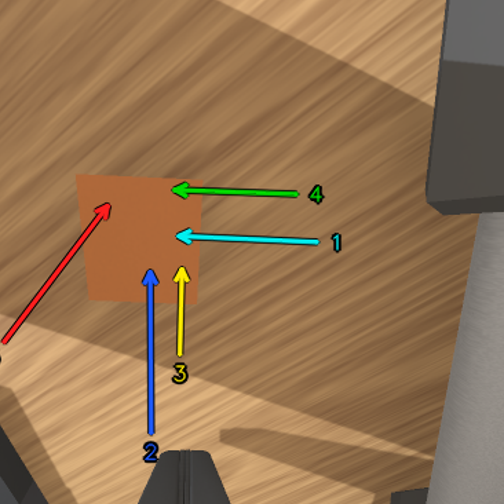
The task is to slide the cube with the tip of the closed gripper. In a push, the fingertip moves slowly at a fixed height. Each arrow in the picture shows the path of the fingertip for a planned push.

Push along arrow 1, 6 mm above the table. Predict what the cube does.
It slides along with almost no turn.

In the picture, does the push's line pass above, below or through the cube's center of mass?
Through it

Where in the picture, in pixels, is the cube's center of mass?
(148, 238)
